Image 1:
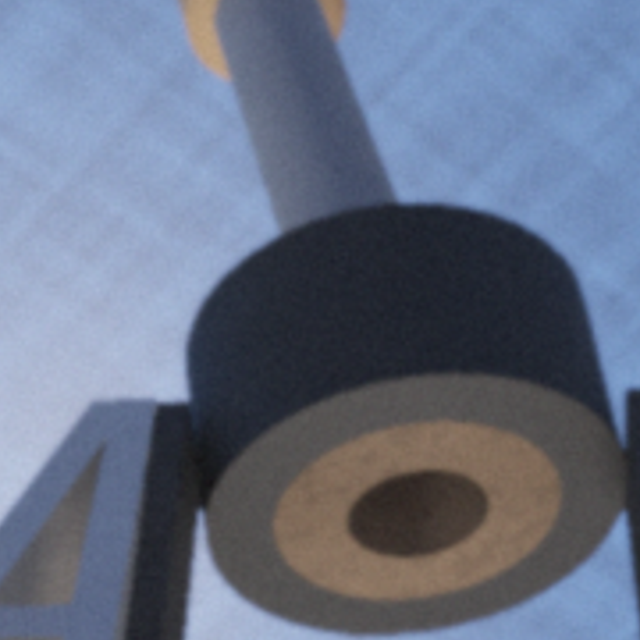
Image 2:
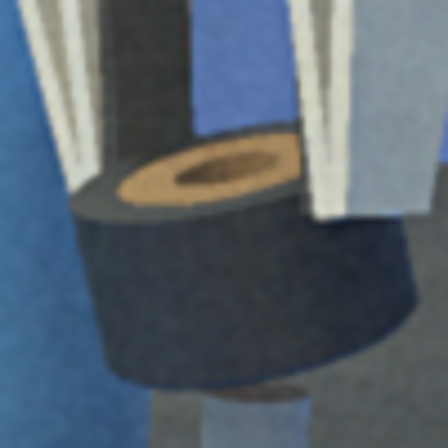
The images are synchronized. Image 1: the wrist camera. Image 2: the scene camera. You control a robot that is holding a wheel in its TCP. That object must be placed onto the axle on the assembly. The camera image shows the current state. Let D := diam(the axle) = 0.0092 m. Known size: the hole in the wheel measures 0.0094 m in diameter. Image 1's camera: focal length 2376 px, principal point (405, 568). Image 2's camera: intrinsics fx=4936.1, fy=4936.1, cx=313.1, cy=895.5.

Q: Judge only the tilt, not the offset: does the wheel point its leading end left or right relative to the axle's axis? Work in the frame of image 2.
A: Right
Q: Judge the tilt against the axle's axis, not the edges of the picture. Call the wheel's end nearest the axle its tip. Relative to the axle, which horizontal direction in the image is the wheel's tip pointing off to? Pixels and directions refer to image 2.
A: Right
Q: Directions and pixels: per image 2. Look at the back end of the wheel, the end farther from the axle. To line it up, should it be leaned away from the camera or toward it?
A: Away
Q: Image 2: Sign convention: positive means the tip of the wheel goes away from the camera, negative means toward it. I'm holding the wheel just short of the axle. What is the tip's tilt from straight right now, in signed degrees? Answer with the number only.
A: 5
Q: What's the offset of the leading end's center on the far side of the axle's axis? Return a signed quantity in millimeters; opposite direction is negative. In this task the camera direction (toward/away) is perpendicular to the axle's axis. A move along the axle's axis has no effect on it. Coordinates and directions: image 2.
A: 0.1
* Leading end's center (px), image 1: (385, 338)
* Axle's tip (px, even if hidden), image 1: (370, 305)
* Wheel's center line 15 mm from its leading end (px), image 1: (417, 510)
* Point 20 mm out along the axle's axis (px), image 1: (431, 477)
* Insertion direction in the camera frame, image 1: [-0.21, -0.63, 0.75]
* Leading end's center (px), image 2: (263, 338)
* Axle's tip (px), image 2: (256, 392)
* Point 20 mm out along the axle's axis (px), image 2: (263, 163)
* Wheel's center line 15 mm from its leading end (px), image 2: (227, 173)
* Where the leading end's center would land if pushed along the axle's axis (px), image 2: (261, 392)
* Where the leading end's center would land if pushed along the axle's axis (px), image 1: (372, 300)
